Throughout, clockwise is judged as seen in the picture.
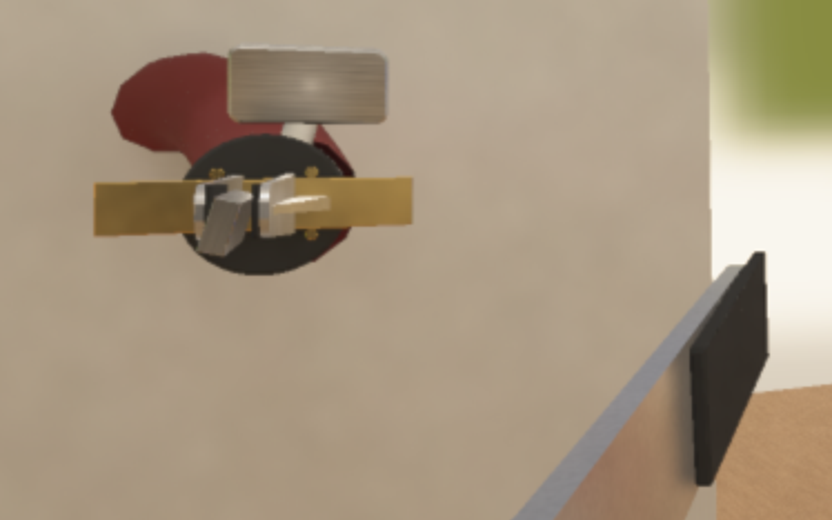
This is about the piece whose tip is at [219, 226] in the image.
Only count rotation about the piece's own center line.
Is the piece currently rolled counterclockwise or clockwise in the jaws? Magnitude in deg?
16° clockwise
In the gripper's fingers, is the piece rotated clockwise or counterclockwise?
clockwise
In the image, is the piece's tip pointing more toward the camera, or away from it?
toward
